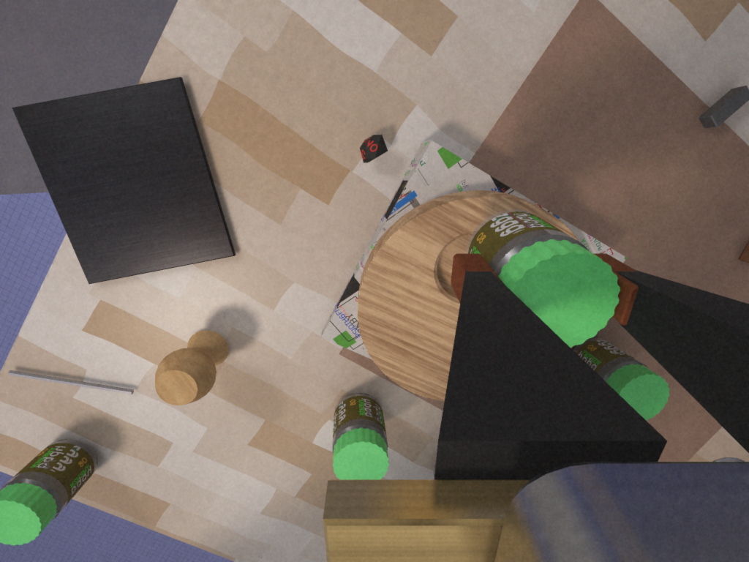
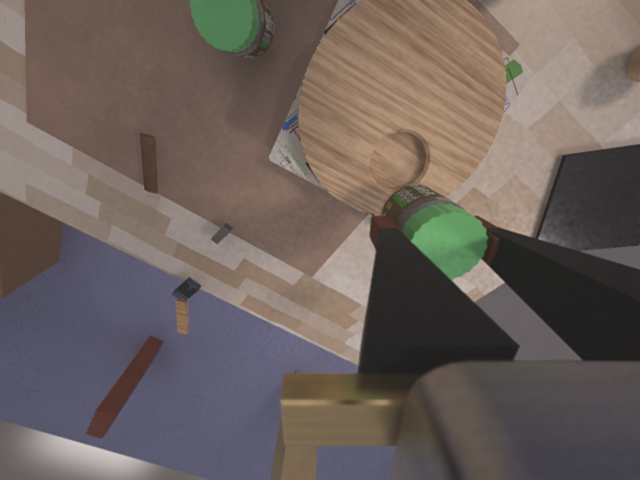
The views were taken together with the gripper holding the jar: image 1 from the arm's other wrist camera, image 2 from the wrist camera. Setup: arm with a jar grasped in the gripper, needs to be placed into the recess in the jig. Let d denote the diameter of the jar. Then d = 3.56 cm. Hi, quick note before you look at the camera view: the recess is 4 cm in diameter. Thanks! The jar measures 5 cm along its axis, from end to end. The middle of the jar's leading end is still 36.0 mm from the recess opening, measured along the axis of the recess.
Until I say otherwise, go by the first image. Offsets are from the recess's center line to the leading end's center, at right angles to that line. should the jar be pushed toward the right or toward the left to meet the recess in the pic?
toward the left
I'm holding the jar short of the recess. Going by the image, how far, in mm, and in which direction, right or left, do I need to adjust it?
2 mm, left
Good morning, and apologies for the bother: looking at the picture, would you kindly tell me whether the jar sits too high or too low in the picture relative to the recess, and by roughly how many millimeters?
Too high, by 24 mm
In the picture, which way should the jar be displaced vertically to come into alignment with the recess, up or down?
Down
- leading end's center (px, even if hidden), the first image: (506, 249)
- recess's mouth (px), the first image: (473, 269)
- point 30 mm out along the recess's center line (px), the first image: (489, 294)
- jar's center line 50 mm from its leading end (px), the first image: (561, 304)
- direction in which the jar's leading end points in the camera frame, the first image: [0.00, -0.41, 0.91]
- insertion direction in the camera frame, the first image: [0.00, -0.41, 0.91]
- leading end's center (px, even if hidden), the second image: (407, 211)
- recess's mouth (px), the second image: (398, 162)
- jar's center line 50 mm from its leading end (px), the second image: (447, 248)
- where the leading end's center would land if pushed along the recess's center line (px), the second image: (391, 196)
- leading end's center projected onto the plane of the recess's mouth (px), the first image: (482, 226)
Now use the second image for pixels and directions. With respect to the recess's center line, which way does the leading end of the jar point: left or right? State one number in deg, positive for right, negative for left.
0
